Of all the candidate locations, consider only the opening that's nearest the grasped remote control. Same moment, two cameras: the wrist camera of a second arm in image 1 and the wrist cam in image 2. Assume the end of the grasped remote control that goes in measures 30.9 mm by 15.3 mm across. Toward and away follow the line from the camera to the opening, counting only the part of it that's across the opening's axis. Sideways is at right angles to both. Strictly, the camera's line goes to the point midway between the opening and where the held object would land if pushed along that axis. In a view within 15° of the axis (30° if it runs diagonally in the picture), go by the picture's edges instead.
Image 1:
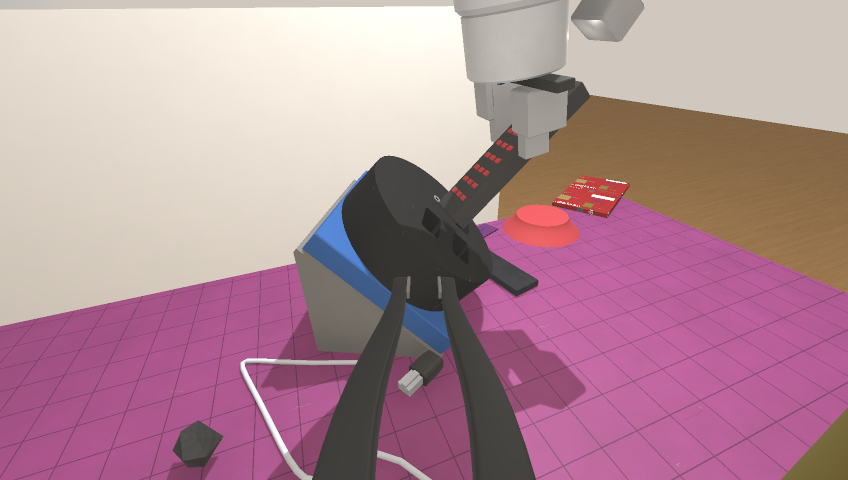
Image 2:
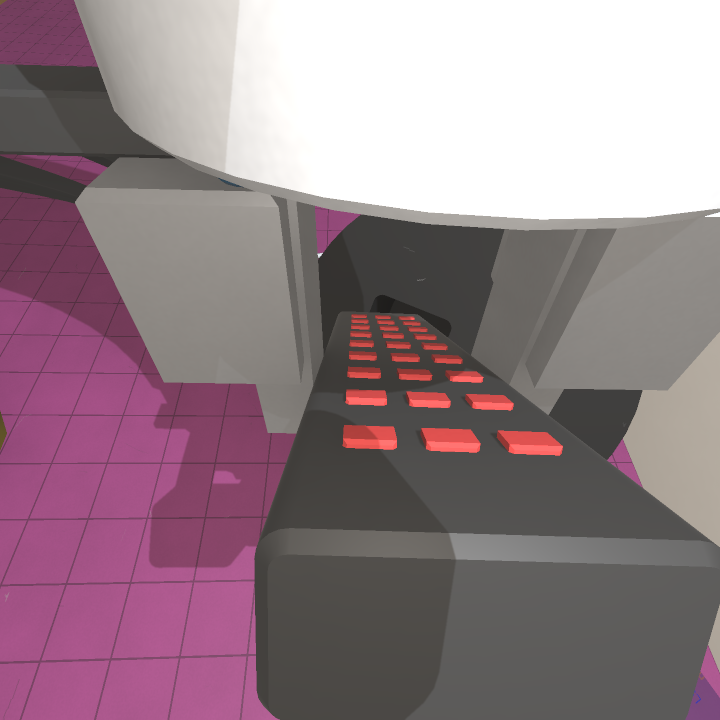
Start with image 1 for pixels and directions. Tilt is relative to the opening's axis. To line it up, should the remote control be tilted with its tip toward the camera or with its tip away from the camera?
Tilt it 17° with its tip away from the camera.
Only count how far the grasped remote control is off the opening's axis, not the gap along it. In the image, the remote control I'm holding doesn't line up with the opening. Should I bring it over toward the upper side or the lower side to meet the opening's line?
upper
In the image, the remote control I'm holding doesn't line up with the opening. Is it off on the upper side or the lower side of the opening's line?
lower
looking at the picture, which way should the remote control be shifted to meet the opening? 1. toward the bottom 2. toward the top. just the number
2
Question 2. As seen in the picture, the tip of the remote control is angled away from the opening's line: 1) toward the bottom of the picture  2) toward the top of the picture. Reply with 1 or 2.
1
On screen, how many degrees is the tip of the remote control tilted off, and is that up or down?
5°, down
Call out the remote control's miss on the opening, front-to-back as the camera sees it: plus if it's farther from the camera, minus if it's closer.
-5.3 mm
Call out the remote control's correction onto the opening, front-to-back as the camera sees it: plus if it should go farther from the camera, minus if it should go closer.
+5.3 mm
